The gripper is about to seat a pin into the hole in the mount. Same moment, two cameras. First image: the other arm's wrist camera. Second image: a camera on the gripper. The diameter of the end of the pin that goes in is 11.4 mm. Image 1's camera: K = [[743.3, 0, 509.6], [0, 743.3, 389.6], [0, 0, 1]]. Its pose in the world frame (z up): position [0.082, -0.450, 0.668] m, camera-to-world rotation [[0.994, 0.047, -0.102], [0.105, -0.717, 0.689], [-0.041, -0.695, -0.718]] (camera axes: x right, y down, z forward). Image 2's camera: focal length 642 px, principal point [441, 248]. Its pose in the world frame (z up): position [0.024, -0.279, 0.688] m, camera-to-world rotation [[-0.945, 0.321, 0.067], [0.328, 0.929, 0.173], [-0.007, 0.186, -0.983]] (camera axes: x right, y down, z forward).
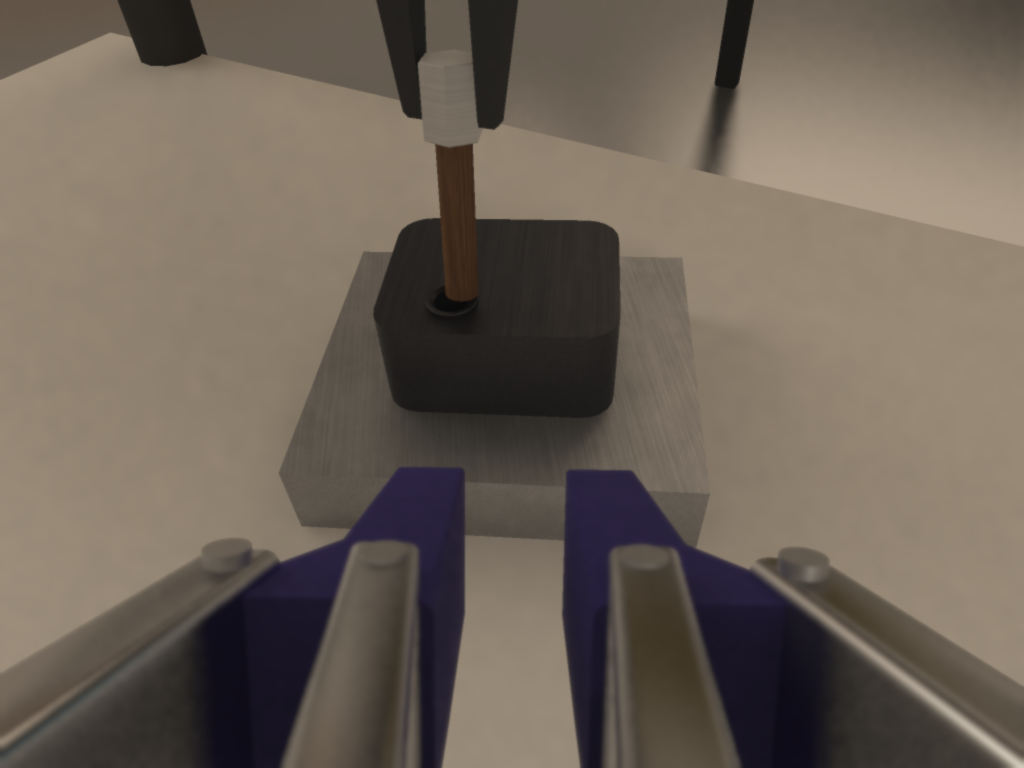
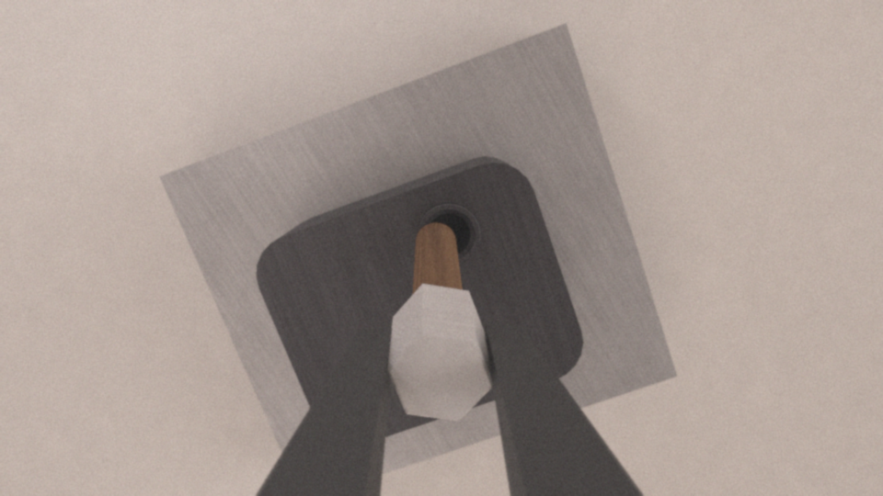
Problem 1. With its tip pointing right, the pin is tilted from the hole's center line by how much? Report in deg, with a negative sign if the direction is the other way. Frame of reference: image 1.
-2.8
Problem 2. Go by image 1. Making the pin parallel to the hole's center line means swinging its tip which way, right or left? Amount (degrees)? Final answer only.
Right, 2.8°
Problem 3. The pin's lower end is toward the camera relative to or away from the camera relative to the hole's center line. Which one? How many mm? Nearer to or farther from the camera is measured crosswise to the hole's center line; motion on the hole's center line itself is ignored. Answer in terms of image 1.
Toward, 0.7 mm
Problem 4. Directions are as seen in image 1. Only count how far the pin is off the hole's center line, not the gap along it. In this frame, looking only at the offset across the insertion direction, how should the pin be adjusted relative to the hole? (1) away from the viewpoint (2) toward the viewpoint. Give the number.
1
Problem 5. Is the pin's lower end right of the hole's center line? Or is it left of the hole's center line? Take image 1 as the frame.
Right
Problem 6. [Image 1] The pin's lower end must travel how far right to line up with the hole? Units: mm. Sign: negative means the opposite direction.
-3.9
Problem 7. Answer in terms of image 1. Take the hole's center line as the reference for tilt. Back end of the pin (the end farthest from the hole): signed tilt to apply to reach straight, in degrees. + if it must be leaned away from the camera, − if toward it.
-7.3°
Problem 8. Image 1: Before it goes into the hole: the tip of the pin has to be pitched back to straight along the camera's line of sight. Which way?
Away from the lens
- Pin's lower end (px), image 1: [462, 292]
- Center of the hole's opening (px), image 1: [451, 298]
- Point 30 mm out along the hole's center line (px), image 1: [442, 224]
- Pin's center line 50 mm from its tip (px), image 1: [454, 151]
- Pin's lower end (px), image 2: [435, 242]
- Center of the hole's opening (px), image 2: [448, 235]
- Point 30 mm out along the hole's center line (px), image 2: [449, 256]
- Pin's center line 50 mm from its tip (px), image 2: [438, 314]
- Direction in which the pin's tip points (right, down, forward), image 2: [-0.02, -0.31, 0.95]
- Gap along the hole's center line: 2.4 mm
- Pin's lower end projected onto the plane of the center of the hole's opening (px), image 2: [435, 240]
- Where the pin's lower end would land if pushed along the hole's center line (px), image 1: [462, 298]
